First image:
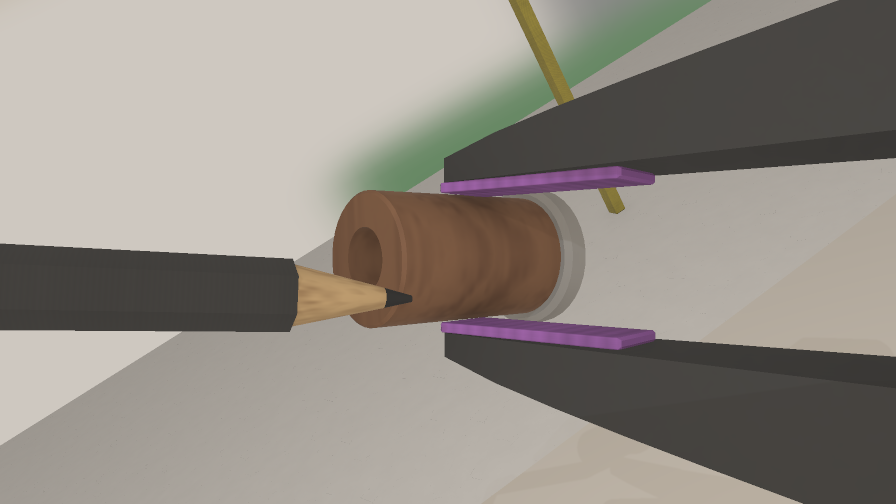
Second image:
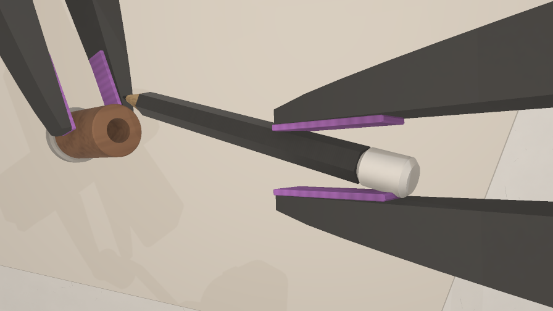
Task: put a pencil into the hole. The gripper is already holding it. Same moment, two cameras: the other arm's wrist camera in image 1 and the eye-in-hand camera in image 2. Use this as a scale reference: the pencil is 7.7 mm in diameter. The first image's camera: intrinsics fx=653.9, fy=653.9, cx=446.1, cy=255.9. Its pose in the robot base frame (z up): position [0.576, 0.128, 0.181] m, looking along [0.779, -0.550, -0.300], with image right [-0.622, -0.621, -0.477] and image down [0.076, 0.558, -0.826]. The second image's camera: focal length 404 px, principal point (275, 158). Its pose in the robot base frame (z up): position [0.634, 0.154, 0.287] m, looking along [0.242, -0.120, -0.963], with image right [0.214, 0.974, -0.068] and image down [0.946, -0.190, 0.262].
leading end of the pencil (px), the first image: (411, 298)
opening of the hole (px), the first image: (364, 259)
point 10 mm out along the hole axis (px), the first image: (290, 260)
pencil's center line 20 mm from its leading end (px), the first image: (226, 293)
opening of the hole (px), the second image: (118, 130)
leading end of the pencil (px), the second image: (123, 97)
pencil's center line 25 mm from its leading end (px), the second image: (168, 109)
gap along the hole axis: 0.2 mm
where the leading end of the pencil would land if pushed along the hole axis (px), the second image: (123, 97)
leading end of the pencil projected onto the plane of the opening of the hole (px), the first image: (413, 298)

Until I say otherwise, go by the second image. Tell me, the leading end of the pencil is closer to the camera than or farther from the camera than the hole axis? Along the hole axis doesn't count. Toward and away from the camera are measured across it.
farther

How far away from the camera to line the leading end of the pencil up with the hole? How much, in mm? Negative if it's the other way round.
-4.2

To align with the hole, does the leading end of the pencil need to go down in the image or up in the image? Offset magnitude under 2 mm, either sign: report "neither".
down

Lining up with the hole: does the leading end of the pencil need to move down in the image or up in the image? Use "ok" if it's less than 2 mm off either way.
down

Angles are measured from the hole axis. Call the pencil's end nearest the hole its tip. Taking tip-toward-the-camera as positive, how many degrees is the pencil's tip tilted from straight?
-4 degrees

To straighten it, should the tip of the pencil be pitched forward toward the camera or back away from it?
The tip should be pitched forward toward the camera.
